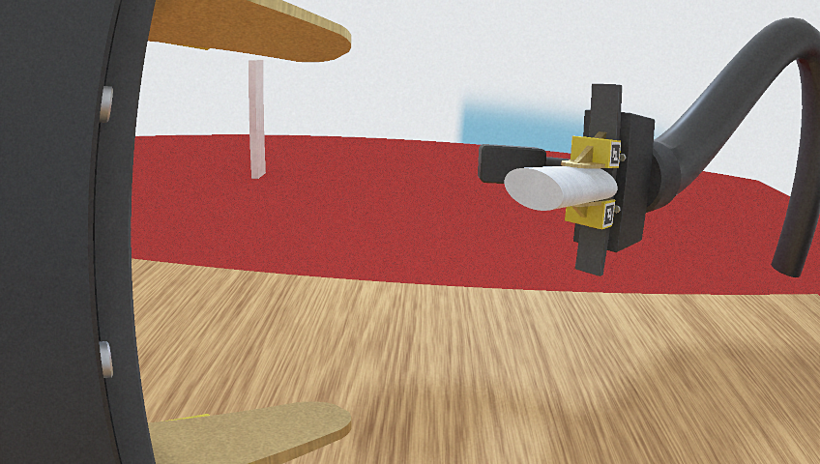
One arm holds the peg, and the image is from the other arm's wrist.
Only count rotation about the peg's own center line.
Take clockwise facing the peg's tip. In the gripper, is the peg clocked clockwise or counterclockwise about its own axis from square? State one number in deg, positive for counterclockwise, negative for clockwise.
-7

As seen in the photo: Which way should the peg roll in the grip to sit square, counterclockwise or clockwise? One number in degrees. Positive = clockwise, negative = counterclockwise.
-7

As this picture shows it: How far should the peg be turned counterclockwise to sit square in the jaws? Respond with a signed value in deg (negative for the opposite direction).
7

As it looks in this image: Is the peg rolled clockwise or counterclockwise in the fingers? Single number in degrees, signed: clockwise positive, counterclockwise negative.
7
